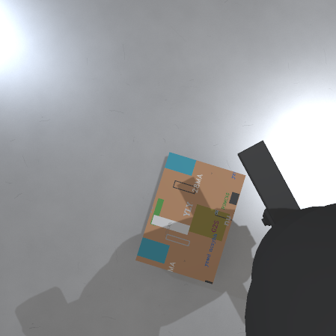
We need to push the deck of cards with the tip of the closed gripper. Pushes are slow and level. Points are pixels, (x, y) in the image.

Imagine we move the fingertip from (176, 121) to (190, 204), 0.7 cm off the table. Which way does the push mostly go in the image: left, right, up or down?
down

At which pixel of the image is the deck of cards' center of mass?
(192, 216)

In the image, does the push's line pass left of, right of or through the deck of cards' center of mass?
Through it

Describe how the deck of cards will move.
It slides along with almost no turn.
